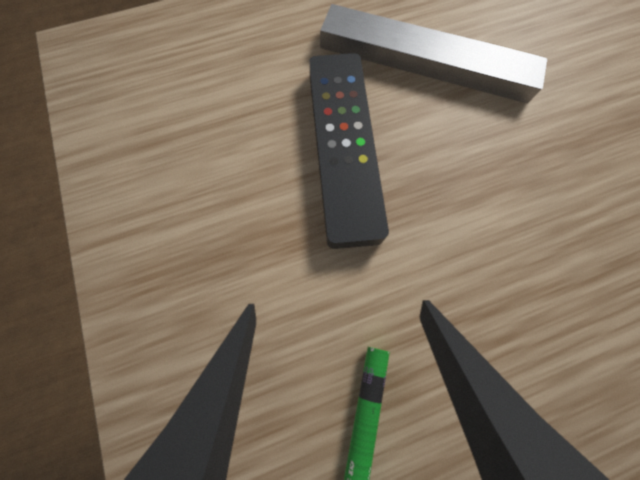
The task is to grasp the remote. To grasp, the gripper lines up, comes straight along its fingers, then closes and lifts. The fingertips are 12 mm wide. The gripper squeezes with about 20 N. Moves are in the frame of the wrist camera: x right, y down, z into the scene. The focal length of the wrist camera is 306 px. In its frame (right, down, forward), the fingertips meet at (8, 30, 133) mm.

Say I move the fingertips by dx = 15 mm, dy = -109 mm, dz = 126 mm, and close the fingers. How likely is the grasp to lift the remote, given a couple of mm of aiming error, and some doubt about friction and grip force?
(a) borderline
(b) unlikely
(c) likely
c

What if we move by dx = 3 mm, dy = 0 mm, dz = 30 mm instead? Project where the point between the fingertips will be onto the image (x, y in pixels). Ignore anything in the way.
(340, 297)

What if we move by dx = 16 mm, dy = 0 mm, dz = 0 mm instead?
(376, 309)

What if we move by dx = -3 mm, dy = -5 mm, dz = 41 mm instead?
(328, 284)

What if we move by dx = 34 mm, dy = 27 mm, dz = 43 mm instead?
(392, 339)

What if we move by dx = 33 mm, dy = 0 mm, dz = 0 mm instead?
(415, 309)

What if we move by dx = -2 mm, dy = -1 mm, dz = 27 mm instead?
(331, 296)

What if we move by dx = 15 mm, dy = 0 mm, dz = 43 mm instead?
(359, 292)

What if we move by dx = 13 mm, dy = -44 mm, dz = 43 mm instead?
(356, 217)
